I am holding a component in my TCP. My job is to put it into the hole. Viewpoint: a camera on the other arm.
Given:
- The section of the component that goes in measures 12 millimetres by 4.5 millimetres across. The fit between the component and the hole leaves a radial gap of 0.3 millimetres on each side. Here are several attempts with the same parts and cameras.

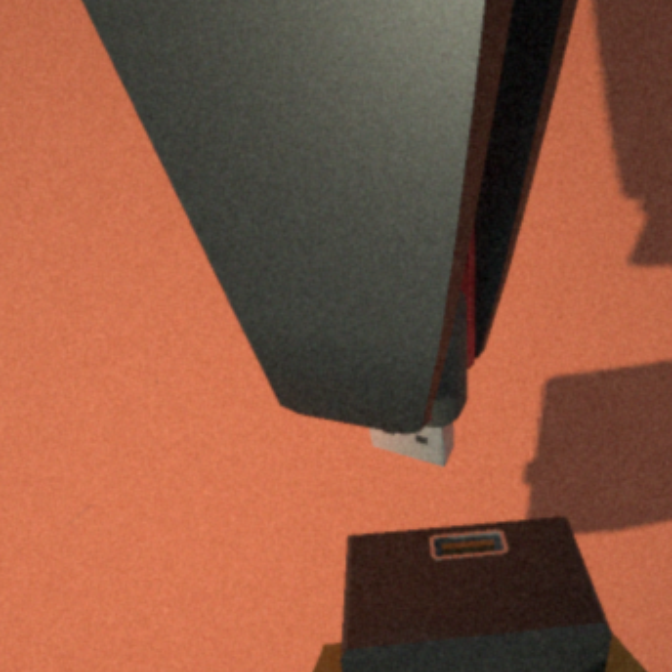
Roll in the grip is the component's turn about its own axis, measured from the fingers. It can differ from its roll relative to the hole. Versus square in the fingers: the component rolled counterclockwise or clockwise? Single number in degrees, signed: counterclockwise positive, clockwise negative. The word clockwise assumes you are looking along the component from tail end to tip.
1
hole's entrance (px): (468, 544)
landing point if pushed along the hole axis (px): (421, 565)

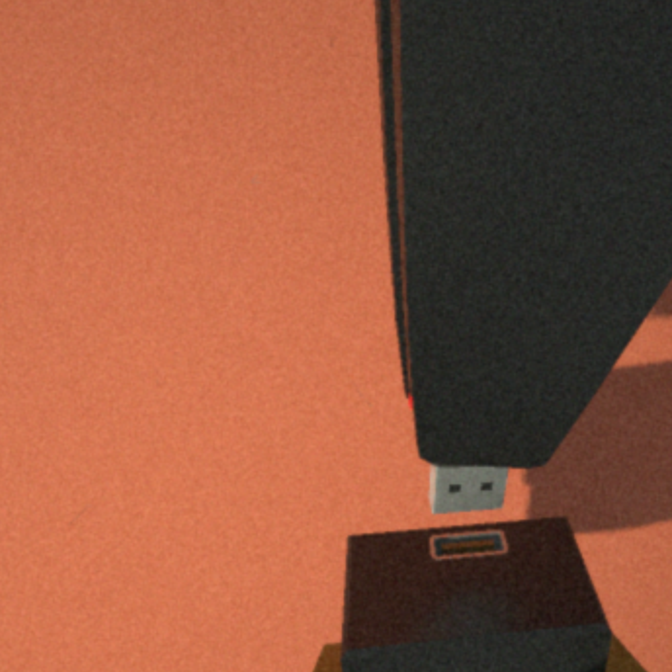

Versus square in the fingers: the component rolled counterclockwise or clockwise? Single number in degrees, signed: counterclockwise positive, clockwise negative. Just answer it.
0
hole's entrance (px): (468, 544)
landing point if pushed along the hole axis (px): (466, 554)

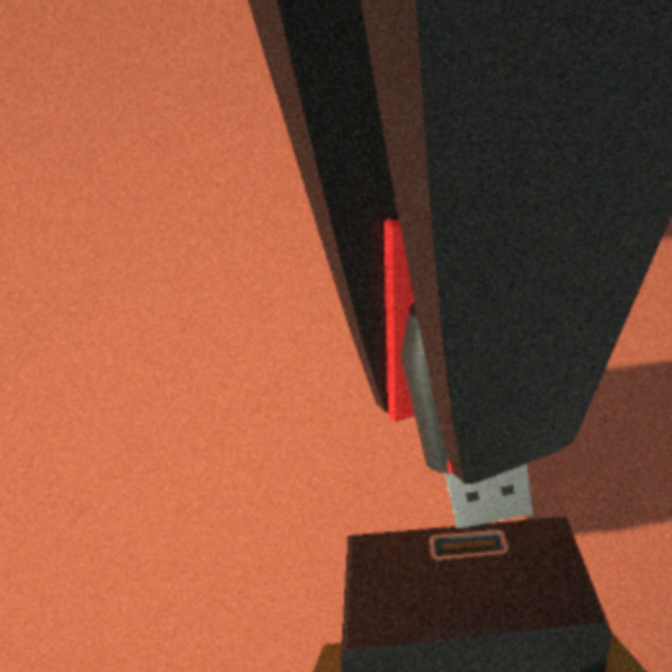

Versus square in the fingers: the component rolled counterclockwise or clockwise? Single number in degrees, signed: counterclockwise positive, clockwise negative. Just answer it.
-29
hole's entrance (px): (468, 544)
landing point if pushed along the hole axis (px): (492, 582)

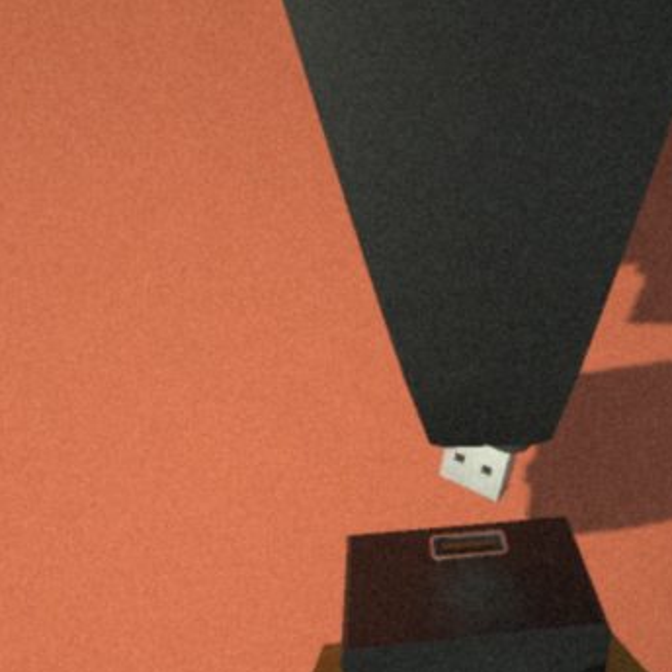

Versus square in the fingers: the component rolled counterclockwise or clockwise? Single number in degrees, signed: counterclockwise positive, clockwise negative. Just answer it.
-30
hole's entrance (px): (468, 544)
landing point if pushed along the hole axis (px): (473, 526)

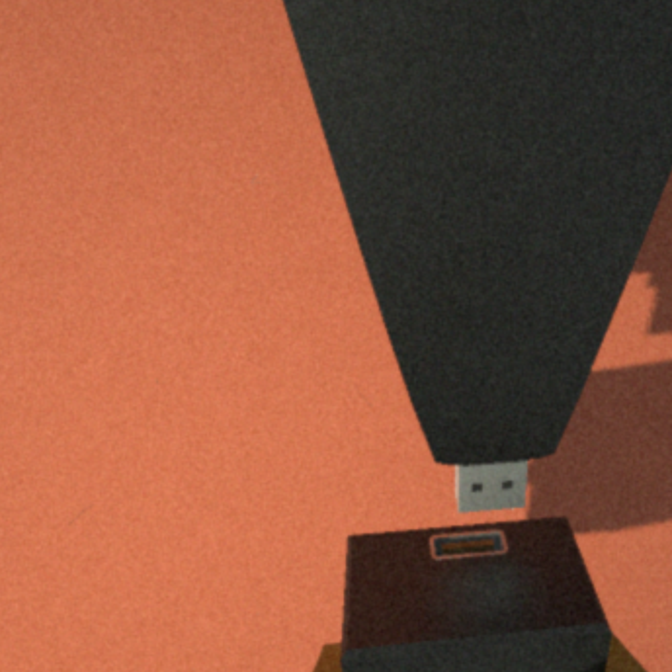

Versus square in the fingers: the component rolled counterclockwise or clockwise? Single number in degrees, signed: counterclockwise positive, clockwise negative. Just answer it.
0
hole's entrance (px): (468, 544)
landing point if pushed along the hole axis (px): (489, 535)
